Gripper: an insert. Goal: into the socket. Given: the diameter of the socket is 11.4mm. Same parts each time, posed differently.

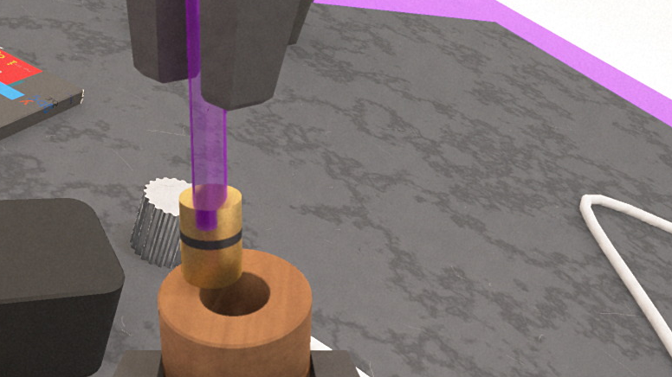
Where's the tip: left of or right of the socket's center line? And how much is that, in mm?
3.5 mm left

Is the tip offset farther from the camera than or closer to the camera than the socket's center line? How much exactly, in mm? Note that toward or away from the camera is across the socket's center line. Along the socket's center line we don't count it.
4.2 mm farther
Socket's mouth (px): [234, 292]
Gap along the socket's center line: 0.7 mm

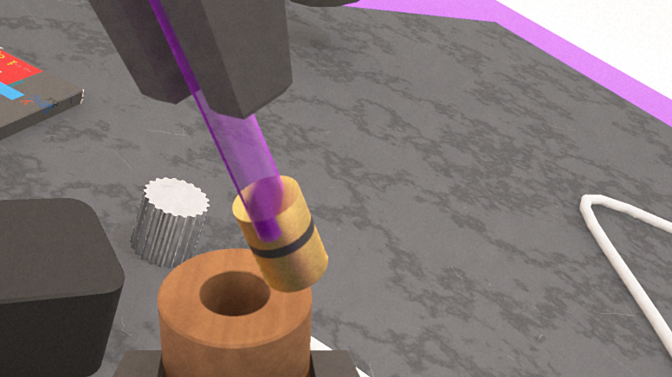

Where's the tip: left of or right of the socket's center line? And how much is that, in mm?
9.6 mm right

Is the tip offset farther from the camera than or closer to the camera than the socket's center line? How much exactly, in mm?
4.7 mm closer
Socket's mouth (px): [234, 292]
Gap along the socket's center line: 8.2 mm

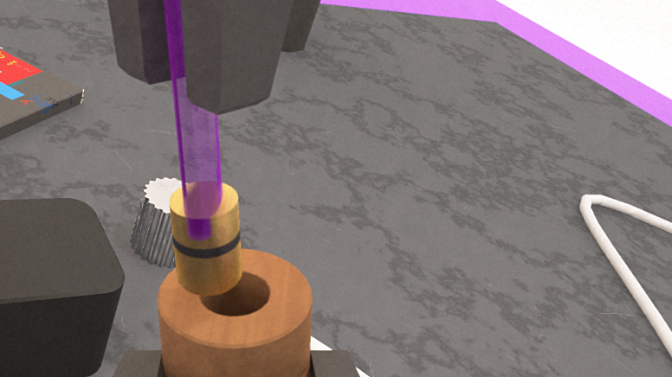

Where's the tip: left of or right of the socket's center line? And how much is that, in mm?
3.8 mm left

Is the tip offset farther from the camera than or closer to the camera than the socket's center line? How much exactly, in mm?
3.0 mm closer
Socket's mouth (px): [234, 292]
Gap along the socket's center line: 5.8 mm

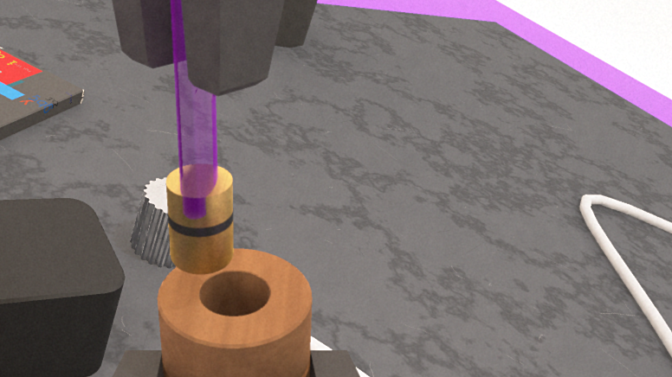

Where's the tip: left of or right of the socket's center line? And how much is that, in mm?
4.9 mm left

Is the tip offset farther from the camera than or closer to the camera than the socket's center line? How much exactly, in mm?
1.5 mm farther
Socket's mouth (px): [234, 292]
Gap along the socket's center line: 6.3 mm
